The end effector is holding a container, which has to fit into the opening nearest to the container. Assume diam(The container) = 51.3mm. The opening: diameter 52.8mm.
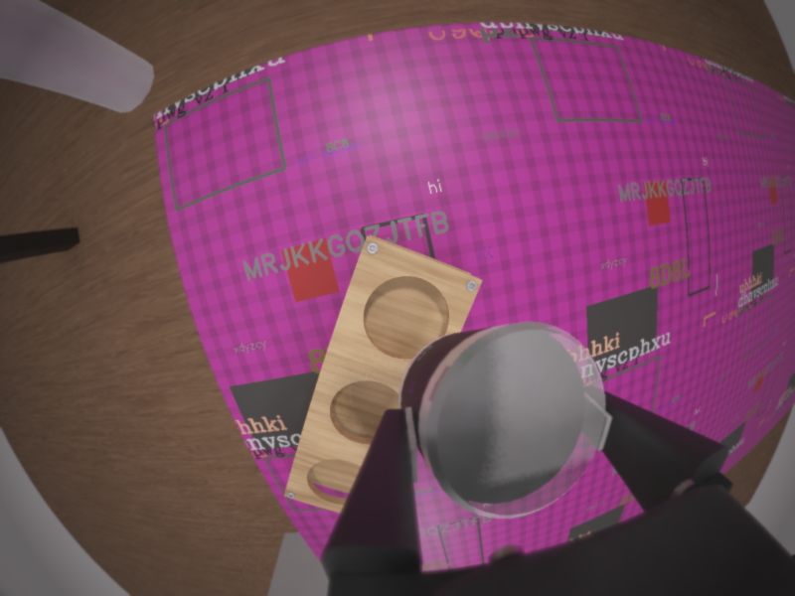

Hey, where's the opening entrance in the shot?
(406, 319)
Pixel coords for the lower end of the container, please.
(461, 395)
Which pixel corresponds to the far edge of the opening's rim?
(419, 356)
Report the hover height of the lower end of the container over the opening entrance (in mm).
77.7
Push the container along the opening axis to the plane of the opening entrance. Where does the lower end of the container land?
(434, 334)
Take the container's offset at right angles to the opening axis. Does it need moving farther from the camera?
No.
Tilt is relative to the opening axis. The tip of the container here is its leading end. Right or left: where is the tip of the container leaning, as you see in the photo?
left
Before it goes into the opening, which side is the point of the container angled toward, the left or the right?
It's angled toward the left.
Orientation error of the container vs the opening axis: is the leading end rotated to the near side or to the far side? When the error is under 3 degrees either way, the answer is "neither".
Far side
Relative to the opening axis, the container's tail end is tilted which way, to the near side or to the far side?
Near side
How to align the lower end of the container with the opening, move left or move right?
Left
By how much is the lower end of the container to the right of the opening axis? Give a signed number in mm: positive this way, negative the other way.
13.3
